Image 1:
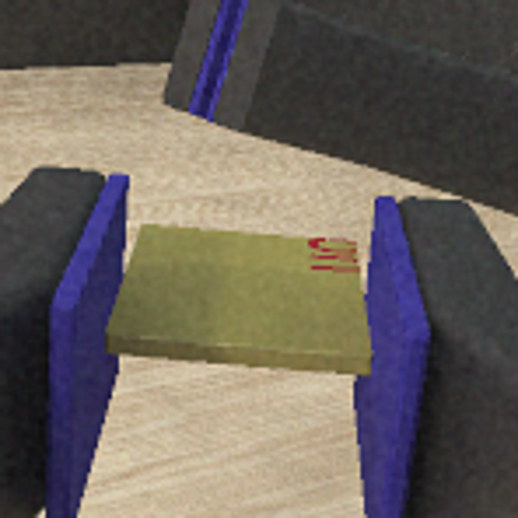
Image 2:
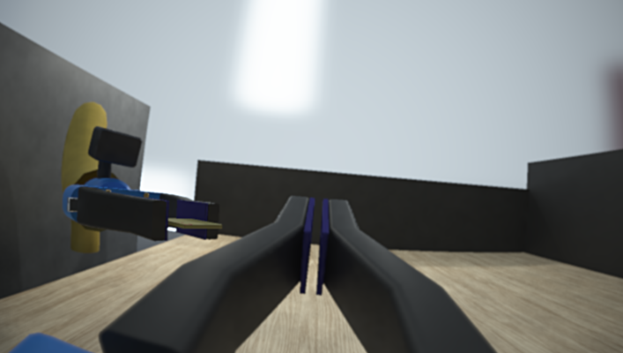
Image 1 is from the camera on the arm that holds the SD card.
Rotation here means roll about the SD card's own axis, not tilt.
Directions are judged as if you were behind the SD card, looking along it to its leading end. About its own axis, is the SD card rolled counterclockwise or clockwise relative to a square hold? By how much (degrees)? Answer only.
0°
